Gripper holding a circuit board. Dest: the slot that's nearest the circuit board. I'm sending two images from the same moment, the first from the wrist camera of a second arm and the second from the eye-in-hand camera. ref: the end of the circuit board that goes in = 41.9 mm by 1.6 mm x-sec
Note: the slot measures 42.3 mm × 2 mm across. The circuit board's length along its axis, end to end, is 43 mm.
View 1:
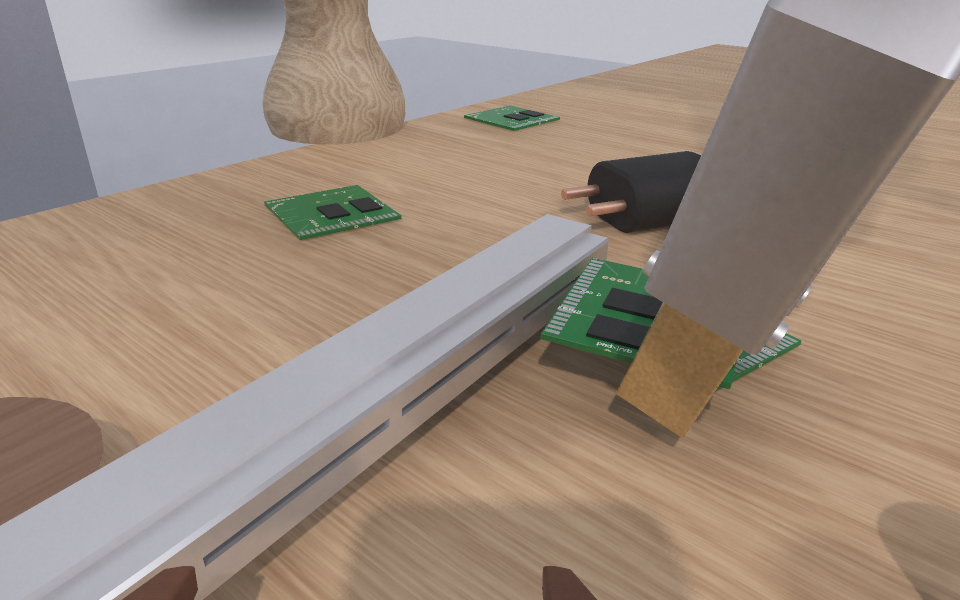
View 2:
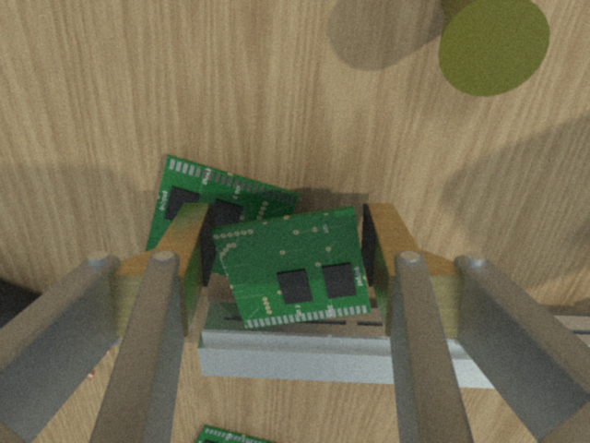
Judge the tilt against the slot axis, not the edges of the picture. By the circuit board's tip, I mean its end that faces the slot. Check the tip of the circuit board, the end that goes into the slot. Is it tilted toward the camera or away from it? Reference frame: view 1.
Toward the camera
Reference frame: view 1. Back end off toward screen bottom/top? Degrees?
Toward screen top, 4°
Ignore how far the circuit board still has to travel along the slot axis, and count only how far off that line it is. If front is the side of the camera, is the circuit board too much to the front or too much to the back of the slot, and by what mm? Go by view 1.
Too much to the front, 9 mm.
